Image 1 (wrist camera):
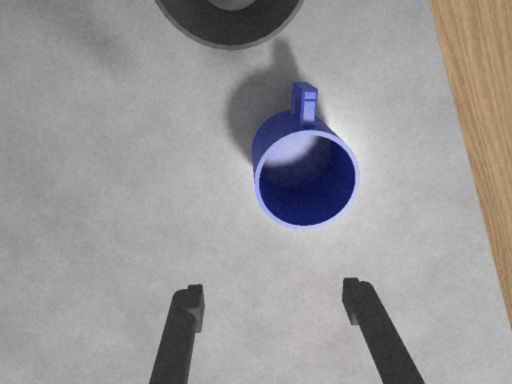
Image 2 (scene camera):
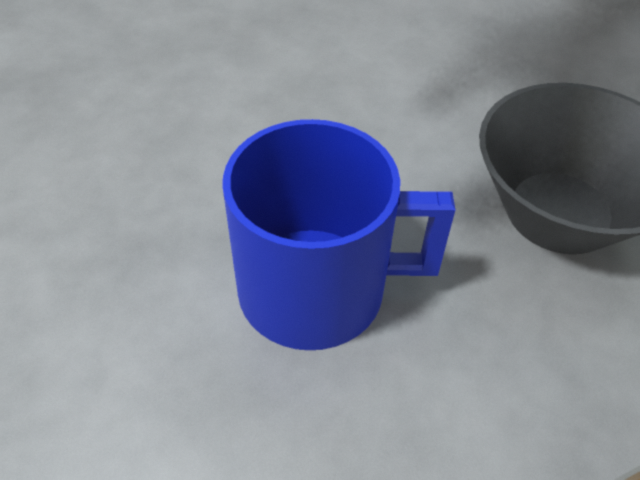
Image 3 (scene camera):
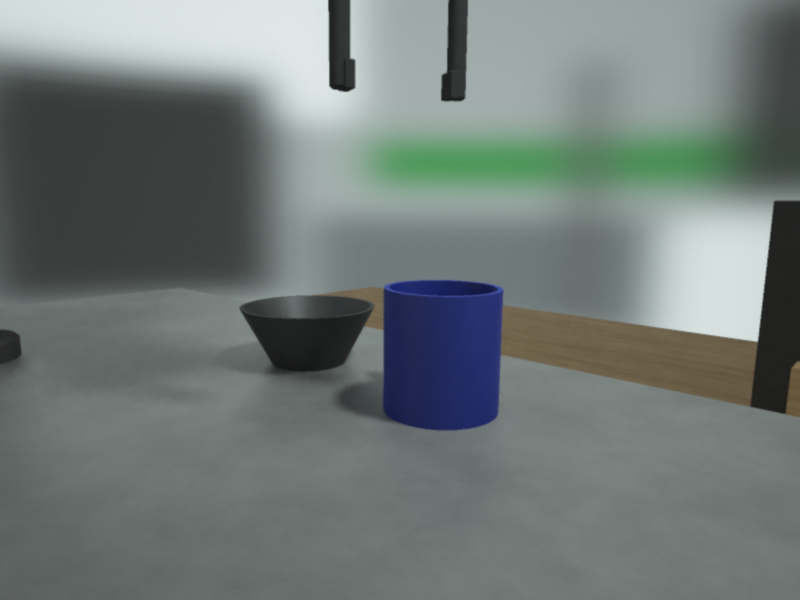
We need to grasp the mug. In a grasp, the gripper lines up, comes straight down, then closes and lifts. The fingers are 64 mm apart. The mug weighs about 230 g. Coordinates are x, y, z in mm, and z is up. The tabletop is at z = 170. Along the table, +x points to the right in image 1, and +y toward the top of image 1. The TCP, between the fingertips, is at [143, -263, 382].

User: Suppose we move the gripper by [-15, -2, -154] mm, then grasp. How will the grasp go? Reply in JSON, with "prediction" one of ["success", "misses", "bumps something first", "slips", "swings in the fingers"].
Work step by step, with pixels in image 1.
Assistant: Open fingertips: [203, 181] and [278, 178]
Their height above the table: 58 mm
Way in: clear.
The fingers overlap it by 30 mm from their tips.
Width at the pads: 4 mm
Once gripped, the pads press on it about 5° from head-on.
Weight: about 230 g
Center of mass: [298, 156], 41 mm horizontally from the middle of where it's gripped
The pads can hold that.
Answer: {"prediction": "success"}

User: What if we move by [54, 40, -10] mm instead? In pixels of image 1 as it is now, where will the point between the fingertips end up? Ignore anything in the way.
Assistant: [392, 201]

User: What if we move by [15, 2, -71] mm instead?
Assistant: [288, 219]

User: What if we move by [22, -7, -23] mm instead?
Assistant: [310, 274]

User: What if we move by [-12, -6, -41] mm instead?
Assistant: [246, 255]

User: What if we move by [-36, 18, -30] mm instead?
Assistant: [200, 229]

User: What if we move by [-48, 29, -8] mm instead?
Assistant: [166, 229]

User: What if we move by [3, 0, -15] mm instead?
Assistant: [276, 272]
